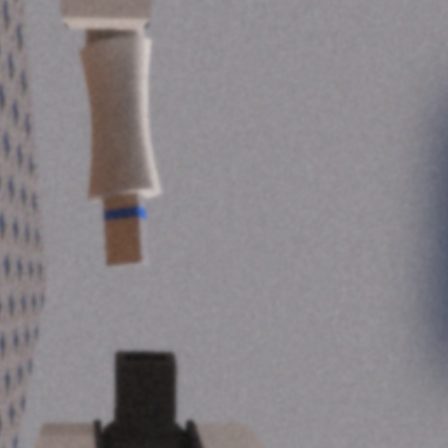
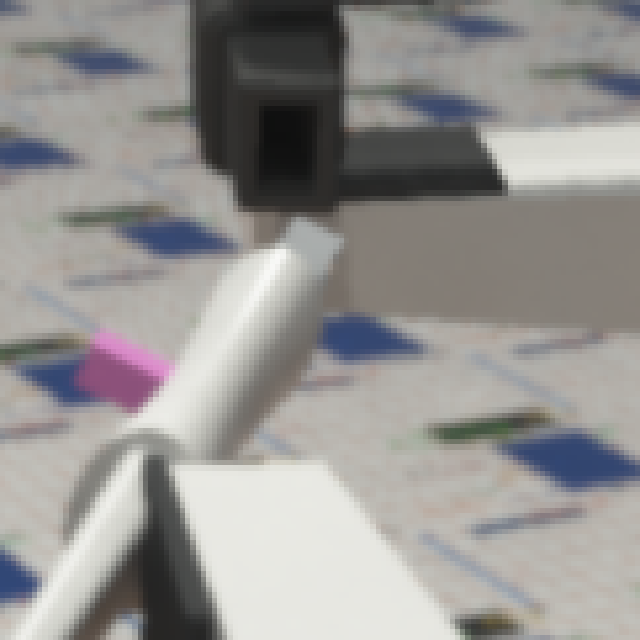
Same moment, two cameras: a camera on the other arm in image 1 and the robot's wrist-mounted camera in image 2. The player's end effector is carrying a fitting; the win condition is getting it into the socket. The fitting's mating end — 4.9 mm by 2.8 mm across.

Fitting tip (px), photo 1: [127, 265]
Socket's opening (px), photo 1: [145, 356]
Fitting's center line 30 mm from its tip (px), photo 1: [114, 45]
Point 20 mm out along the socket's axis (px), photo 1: [147, 205]
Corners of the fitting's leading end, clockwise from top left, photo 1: [106, 266], [142, 262], [149, 265], [114, 268]
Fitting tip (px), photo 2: [306, 263]
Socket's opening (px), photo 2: [287, 149]
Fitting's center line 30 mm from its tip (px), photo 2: [130, 525]
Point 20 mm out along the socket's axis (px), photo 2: [320, 272]
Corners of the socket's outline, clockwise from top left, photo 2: [258, 103], [319, 103], [317, 195], [256, 194]
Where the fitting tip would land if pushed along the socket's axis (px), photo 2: [288, 189]
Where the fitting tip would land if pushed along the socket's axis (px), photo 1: [126, 356]

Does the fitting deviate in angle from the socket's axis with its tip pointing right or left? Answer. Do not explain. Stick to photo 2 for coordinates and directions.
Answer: Right

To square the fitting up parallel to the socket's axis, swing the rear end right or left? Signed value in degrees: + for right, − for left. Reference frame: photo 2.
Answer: 20

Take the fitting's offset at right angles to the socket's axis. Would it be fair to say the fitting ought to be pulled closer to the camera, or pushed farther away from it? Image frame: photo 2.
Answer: pulled

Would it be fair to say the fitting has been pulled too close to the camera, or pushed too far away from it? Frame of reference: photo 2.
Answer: pushed

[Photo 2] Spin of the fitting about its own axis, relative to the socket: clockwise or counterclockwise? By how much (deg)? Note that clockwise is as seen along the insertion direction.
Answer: Clockwise, 19°
